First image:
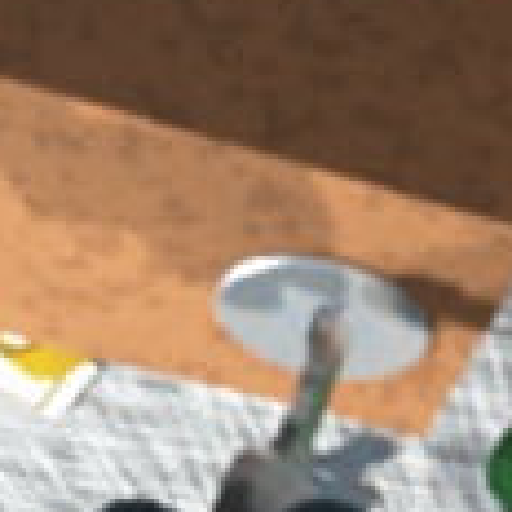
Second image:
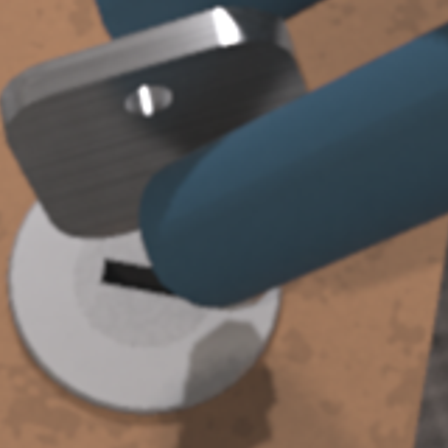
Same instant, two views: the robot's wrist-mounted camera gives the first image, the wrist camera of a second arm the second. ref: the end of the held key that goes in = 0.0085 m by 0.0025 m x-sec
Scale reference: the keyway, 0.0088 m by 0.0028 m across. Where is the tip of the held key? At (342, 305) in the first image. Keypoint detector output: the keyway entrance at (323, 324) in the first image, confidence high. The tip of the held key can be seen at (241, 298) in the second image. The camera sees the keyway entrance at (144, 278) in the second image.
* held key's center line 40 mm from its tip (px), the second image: (150, 95)
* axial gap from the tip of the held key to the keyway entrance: 3 mm
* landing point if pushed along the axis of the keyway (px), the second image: (238, 305)
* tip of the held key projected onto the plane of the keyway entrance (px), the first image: (345, 287)
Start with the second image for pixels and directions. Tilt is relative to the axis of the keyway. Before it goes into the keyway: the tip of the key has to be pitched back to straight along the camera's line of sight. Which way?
Away from the lens
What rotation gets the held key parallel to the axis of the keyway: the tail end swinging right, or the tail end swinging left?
right
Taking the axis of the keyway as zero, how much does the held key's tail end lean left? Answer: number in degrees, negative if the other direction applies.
19
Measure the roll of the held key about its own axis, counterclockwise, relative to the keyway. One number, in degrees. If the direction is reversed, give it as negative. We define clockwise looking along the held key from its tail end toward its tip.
21
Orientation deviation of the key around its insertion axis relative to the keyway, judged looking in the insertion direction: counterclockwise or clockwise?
counterclockwise
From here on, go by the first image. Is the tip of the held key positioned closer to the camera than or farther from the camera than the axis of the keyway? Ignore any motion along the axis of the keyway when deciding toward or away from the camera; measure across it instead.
closer
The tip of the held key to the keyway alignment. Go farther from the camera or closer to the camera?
farther
